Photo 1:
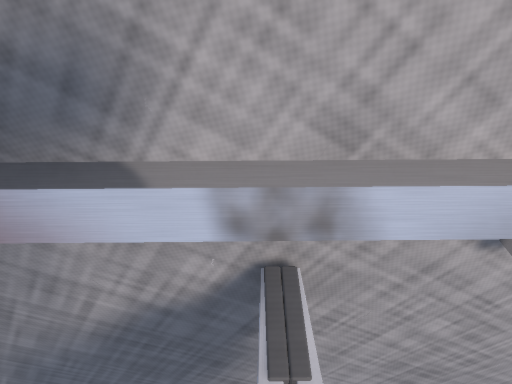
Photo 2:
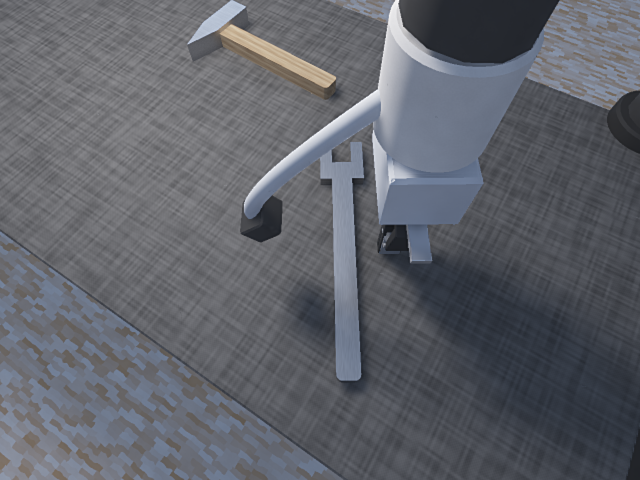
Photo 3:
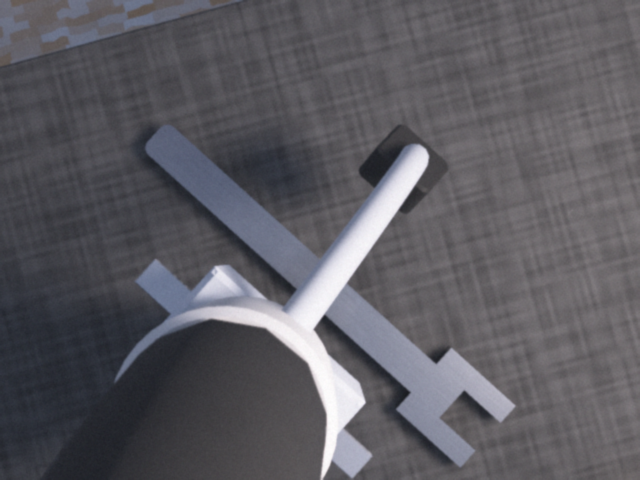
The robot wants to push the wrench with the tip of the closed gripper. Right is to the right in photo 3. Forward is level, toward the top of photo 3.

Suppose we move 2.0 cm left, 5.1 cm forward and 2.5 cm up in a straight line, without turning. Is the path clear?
Yes
